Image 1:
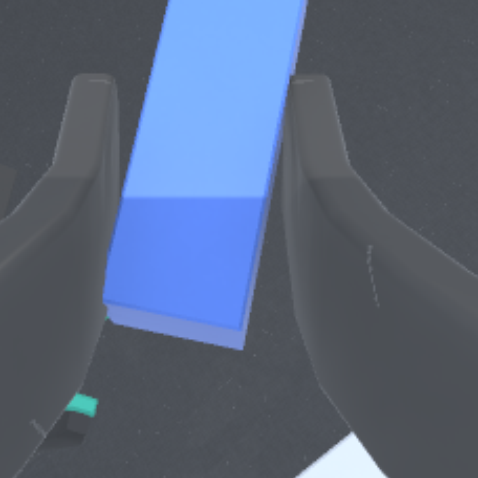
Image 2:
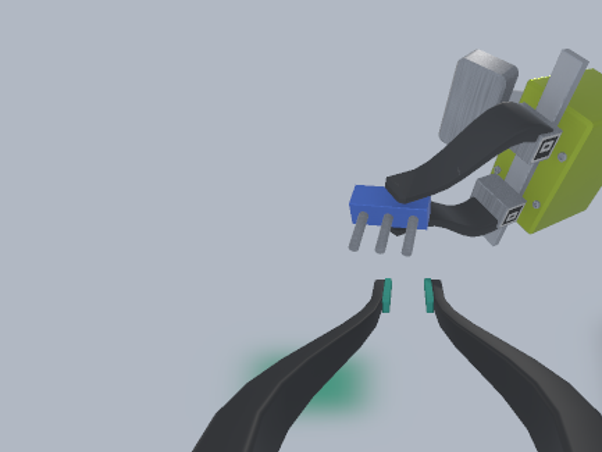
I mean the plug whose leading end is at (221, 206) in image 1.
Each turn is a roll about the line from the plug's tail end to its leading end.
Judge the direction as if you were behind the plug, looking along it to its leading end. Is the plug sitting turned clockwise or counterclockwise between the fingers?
clockwise
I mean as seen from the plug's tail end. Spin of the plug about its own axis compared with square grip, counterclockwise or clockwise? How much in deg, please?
12° clockwise
